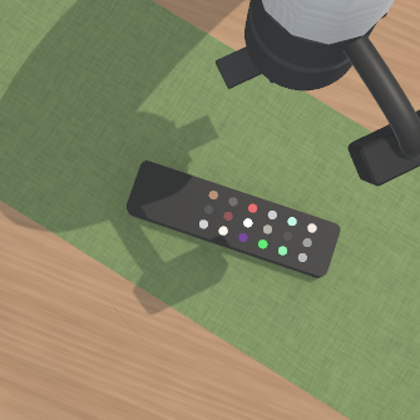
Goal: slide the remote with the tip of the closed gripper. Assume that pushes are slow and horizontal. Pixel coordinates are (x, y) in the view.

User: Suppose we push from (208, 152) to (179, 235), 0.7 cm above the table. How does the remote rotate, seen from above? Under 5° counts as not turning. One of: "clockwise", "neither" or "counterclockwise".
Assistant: counterclockwise
